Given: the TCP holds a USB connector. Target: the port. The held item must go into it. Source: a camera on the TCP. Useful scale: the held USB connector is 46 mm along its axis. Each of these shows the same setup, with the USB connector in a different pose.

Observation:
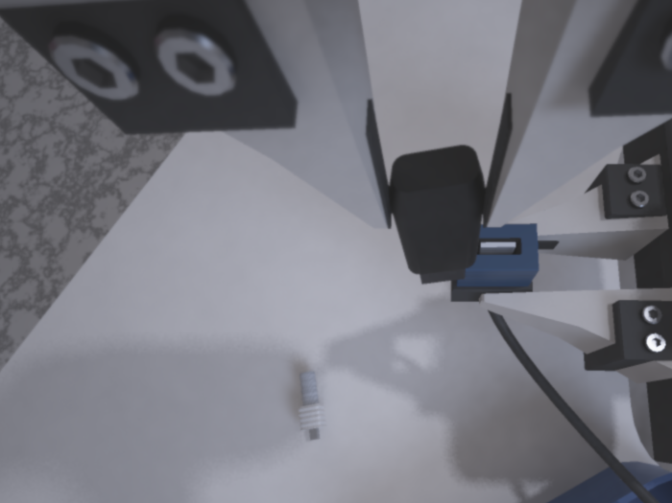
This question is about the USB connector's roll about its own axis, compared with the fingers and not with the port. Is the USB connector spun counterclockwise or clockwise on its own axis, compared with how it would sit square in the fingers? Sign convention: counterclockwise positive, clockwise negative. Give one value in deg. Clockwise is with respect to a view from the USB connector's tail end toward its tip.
7

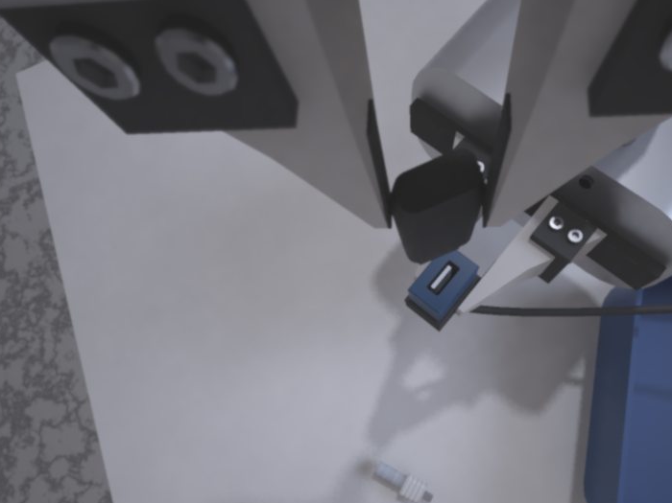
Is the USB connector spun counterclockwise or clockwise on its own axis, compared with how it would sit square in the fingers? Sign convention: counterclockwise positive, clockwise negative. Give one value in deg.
23

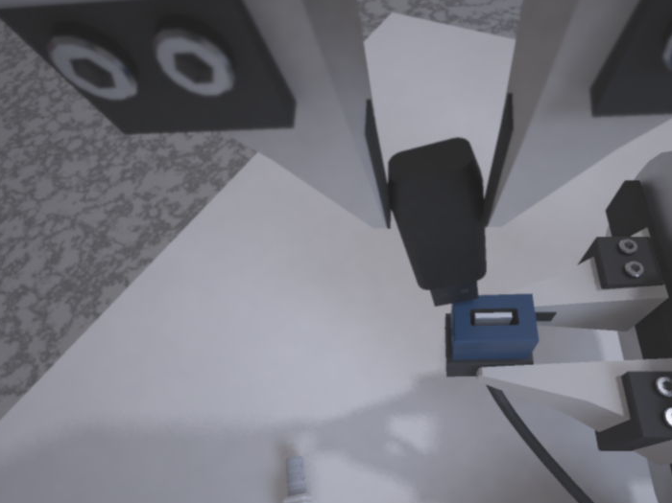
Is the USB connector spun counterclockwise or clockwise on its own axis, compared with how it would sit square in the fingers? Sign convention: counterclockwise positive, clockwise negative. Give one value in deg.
8

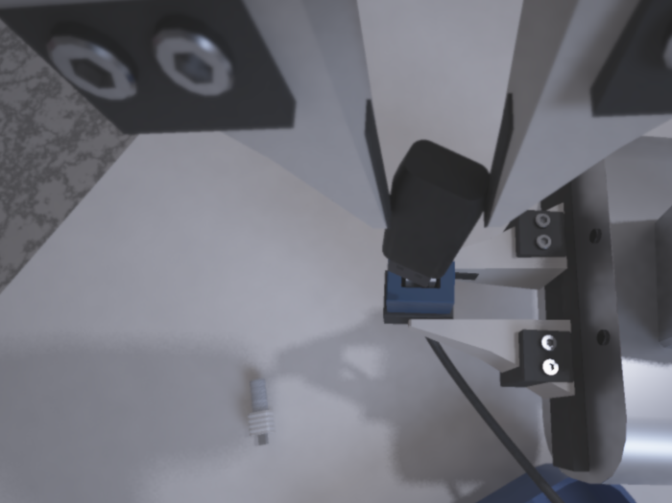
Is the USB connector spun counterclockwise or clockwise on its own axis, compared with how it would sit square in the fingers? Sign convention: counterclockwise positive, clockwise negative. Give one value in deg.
-21

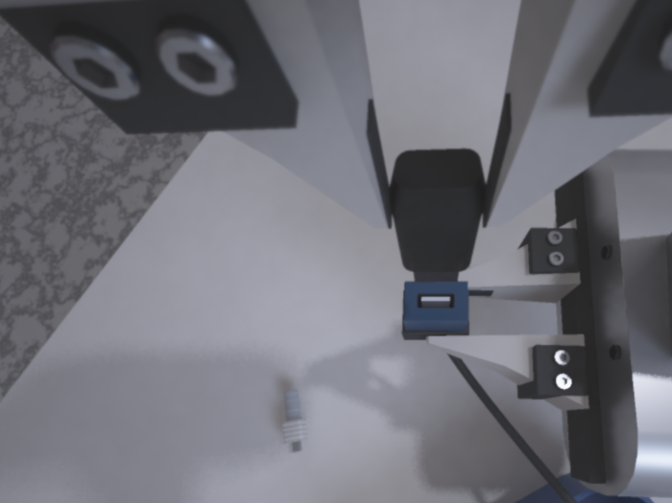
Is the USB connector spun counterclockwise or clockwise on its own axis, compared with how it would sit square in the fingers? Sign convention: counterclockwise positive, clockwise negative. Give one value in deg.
0

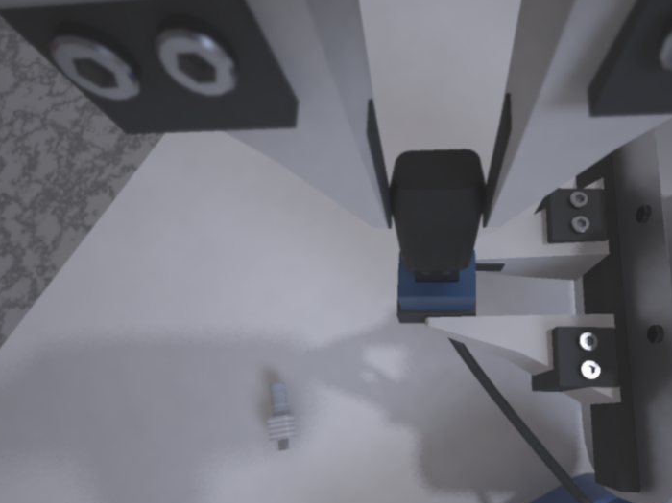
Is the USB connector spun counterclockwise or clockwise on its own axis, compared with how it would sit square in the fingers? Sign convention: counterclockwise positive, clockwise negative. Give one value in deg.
0

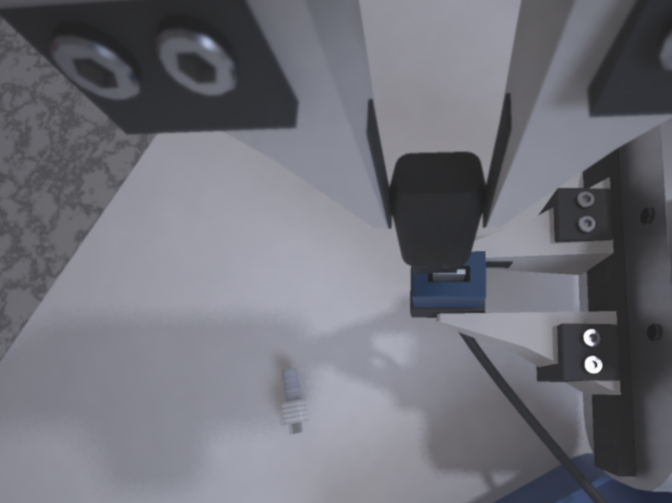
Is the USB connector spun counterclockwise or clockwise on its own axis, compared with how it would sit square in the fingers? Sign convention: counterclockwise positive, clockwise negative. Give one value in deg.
0

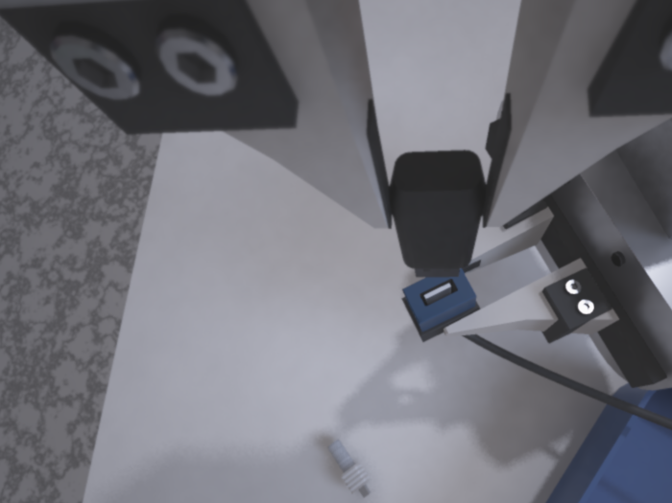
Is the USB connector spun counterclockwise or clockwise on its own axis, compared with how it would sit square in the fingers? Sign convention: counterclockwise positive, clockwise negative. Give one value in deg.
0
